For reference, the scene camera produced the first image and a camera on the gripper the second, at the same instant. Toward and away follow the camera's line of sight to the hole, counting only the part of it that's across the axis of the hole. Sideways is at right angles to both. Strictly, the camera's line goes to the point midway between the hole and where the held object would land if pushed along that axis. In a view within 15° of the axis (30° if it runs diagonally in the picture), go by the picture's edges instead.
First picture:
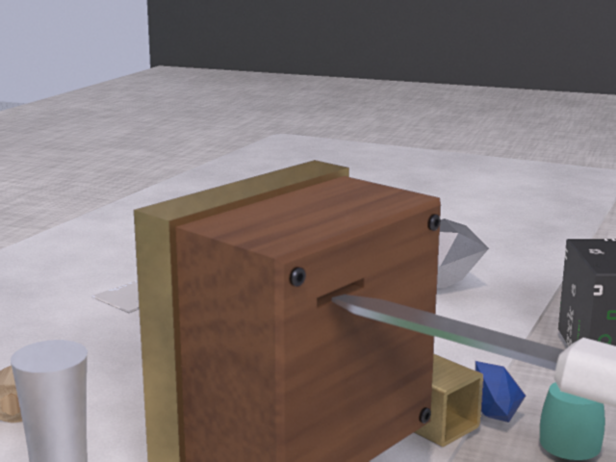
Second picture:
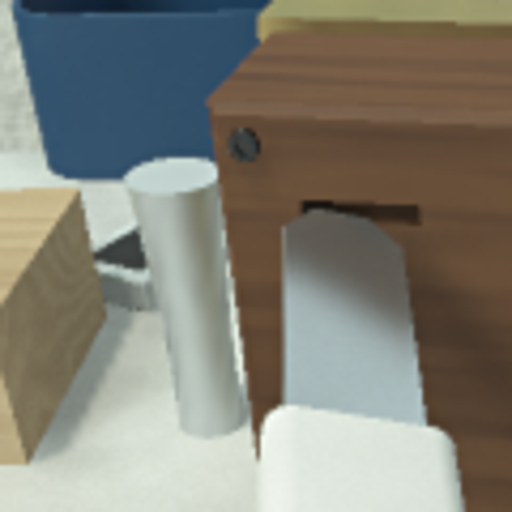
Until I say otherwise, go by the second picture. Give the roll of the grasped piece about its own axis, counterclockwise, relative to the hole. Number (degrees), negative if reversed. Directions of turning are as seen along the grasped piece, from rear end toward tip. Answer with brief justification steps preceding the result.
Across its tip, its midline runs from (314, 210) to (368, 221)
Matched to the hole, that would run from (314, 218) to (368, 214)
So it's rolled about 16° clockwise
So: -16

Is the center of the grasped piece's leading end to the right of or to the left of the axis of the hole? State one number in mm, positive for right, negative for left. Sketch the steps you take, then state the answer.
Tip at (341, 216), hole at (360, 212)
Gap along the axis ≈ 1.4 mm
Pushed straight in, it lands at (343, 212)
Its miss has a component of 14.8 px left
Scale that way ≈ 6.87 px/mm
Offset = 14.8 / 6.87 = 2.2 mm
So: -2.2

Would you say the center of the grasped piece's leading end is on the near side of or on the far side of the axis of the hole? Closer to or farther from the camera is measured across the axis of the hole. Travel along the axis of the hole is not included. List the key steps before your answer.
The second picture: tip at (341, 216), hole at (360, 212)
The first picture: tip at (338, 297), hole at (341, 292)
Let g be the gap along the axis, d the offset away from the second picture's camera, and s the offset to the right in the second picture
s ≈ -2.2 mm
In the second picture it looks 1.9 mm out along the axis: 0.43 g + 0.9 d + 0.01 s = 1.9
In the first picture it looks -0.2 mm out along the axis: 0.81 g - 0.04 d + 0.59 s = -0.2
Solving: g = 1.4 mm, d = 1.5 mm
So: Far side

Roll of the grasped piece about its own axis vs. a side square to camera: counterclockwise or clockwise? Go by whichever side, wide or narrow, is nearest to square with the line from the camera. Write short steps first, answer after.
Across its tip, its midline runs from (314, 210) to (368, 221)
Square to the camera, that would run from (313, 217) to (368, 214)
So it's rolled about 15° clockwise
So: Clockwise

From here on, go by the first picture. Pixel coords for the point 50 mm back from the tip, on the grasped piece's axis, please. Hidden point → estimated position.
(538, 354)

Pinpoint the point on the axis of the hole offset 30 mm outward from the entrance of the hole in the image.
(441, 326)

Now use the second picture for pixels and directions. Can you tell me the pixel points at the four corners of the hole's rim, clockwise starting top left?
(299, 199), (420, 205), (421, 225), (301, 219)

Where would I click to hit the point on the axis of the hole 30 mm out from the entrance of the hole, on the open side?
(310, 302)

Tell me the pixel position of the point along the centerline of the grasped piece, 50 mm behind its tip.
(354, 412)

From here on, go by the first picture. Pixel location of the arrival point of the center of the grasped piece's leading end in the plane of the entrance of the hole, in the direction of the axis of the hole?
(334, 296)
